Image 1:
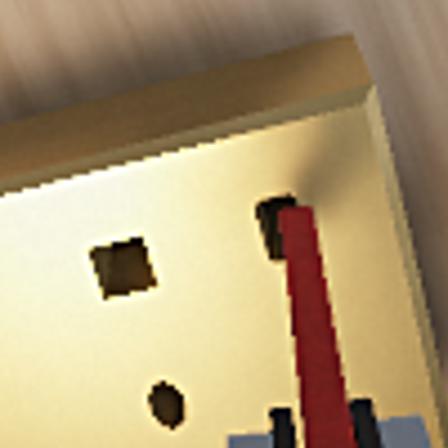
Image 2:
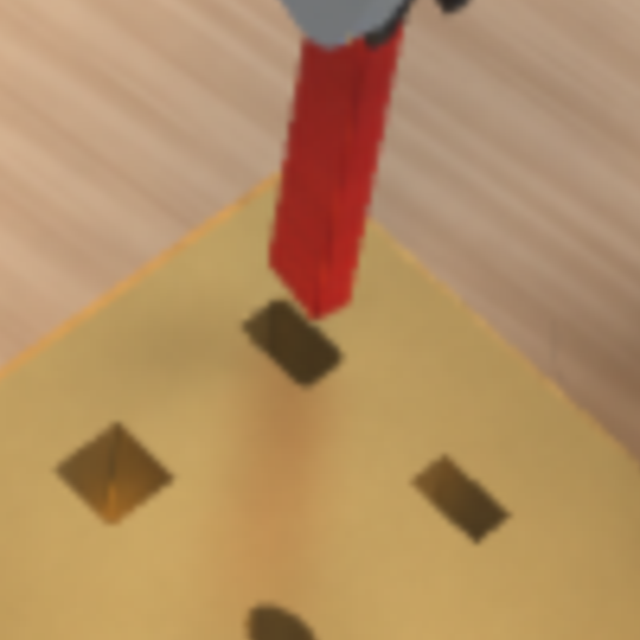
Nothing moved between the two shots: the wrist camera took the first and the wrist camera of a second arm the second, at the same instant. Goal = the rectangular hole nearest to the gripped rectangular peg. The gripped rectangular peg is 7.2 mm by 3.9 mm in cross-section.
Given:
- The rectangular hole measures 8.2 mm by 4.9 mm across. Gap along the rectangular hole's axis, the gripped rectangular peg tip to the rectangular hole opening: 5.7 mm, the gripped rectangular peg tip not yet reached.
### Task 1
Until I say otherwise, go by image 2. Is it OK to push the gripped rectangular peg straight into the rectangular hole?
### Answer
Not yet. Turn the gripped rectangular peg 9° anticlockwise, as seen from its rear end. Shift the gripped rectangular peg 2.1 mm toward the viewer. Then guide it straight in.
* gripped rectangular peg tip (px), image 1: (298, 235)
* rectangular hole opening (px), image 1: (281, 229)
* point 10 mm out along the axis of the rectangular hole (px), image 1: (285, 262)
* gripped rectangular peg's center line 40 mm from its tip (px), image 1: (323, 411)
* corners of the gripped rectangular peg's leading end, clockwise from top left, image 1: (278, 208), (313, 204), (318, 262), (284, 266)
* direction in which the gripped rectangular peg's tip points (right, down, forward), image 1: [0.04, -0.30, 0.95]
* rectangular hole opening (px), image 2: (292, 341)
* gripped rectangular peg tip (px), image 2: (308, 282)
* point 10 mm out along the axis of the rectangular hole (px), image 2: (304, 273)
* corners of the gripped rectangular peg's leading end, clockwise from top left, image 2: (263, 261), (303, 241), (353, 303), (314, 324)
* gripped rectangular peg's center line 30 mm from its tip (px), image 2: (348, 57)
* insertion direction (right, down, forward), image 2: [-0.06, 0.61, 0.79]
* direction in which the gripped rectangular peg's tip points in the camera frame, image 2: [-0.06, 0.61, 0.79]
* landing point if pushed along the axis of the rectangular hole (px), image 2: (301, 321)
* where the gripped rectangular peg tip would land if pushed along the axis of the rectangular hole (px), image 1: (296, 217)
